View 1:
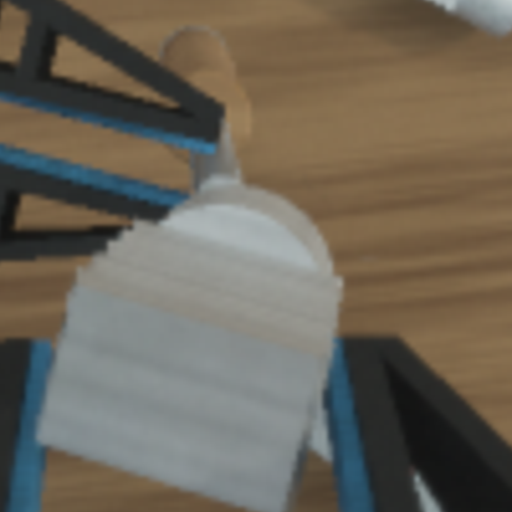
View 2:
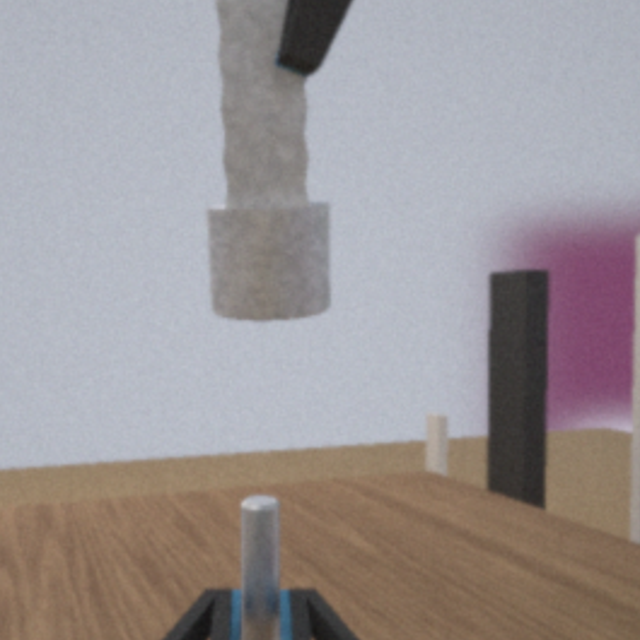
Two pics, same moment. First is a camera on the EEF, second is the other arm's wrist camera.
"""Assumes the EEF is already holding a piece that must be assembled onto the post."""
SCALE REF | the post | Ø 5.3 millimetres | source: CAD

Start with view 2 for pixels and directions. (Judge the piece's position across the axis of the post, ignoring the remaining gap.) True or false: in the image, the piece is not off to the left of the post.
True
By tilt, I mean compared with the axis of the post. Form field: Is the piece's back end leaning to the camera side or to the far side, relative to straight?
The back end leans 9° to the camera side.
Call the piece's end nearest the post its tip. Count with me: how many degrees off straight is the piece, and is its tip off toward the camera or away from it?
9 degrees, away from the camera.
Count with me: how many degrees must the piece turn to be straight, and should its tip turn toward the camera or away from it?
9 degrees, toward the camera.
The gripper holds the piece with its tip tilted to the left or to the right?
The tip is tilted to the right.
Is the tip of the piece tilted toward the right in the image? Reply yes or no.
yes
